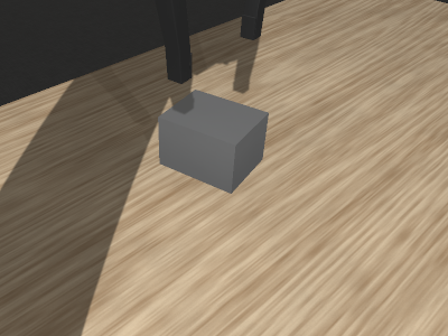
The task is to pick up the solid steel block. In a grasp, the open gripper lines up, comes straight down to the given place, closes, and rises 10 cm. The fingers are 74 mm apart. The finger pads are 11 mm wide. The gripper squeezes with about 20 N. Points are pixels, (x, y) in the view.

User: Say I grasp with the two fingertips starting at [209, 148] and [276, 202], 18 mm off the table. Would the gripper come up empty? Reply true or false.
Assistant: true
